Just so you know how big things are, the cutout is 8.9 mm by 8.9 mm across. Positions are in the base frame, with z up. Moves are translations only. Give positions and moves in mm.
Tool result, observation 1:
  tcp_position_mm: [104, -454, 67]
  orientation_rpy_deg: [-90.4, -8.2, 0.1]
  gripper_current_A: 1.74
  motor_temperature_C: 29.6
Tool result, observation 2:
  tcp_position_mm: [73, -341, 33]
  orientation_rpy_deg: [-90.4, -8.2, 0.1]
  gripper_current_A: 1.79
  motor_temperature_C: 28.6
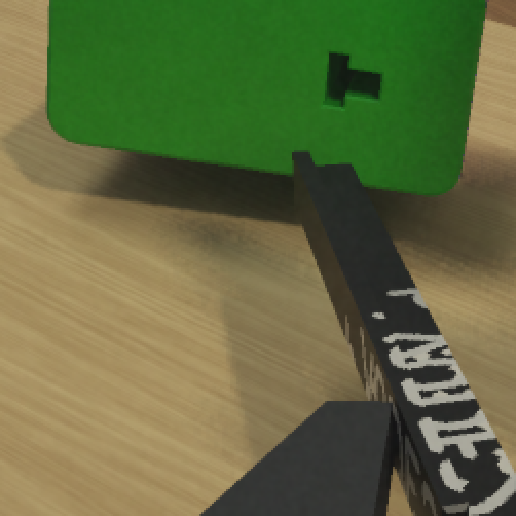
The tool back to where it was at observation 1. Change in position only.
[31, -113, 34]

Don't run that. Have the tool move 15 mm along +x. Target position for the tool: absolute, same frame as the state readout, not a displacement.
[88, -341, 33]
